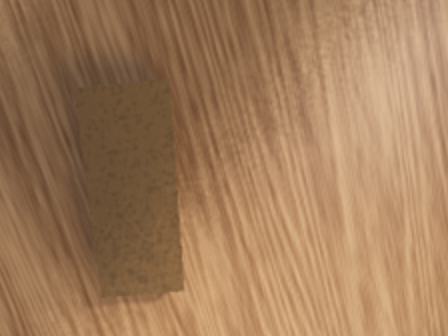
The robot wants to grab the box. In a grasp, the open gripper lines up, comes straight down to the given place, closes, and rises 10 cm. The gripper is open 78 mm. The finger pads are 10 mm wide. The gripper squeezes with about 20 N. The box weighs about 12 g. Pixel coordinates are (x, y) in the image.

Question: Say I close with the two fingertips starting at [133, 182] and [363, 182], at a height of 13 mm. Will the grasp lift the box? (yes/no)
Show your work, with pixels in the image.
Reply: Way in: a finger hits the box at [129, 160].
Answer: no
